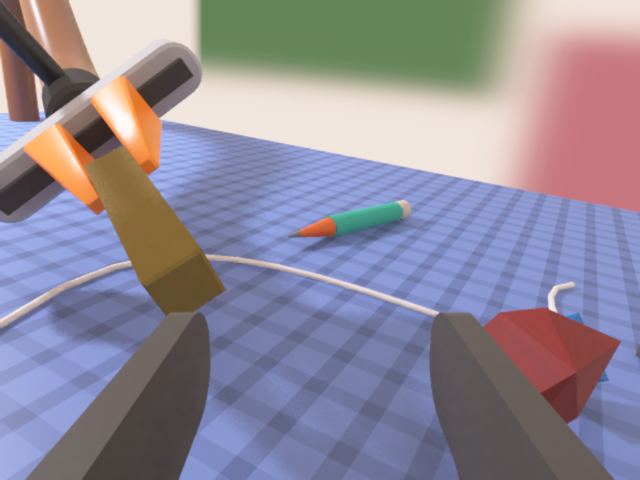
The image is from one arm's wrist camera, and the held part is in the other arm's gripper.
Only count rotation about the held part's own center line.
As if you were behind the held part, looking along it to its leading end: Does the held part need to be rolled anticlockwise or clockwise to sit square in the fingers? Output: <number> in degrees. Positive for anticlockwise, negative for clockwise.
-10
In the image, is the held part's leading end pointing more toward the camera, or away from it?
Toward
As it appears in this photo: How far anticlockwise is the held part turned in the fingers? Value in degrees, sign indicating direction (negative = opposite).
-10
